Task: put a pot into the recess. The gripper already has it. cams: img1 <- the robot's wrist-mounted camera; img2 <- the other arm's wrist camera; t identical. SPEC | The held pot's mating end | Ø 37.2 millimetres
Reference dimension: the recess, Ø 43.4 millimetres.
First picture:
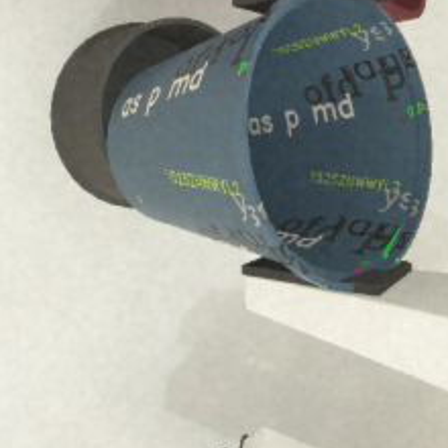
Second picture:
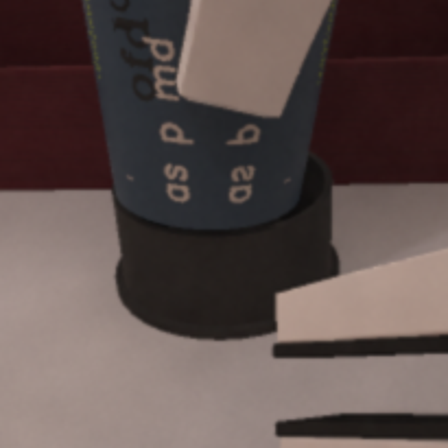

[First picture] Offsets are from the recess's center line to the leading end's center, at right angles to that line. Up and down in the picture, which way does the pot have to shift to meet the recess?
Up

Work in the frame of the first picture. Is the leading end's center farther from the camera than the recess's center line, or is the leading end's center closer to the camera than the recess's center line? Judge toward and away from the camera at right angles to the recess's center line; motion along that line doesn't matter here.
closer

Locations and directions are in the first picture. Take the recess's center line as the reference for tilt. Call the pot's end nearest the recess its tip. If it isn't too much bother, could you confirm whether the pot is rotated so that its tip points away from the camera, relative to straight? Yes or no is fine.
No

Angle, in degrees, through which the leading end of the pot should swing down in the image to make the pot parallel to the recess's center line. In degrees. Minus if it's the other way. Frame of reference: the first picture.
-3

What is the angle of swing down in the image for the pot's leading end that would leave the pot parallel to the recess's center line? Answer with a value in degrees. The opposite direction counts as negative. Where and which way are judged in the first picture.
-3
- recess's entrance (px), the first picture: (185, 112)
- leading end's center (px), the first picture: (178, 141)
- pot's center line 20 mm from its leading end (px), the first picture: (235, 138)
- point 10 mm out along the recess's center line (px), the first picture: (208, 110)
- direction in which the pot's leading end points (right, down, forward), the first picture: [-0.65, 0.12, 0.75]
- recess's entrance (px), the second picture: (222, 180)
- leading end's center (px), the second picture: (208, 188)
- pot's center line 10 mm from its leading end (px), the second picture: (208, 140)
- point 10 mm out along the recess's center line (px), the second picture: (219, 136)
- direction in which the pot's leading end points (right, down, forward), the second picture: [-0.04, 0.85, 0.53]
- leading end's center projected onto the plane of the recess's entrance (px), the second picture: (209, 197)
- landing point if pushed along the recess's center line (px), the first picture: (173, 141)

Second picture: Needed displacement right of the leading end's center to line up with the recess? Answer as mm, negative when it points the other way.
3.0

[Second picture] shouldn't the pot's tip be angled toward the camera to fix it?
no

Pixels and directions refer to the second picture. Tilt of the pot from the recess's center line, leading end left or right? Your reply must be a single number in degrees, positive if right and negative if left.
-5

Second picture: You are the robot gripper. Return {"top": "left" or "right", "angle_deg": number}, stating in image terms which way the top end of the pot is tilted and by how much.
{"top": "right", "angle_deg": 5}
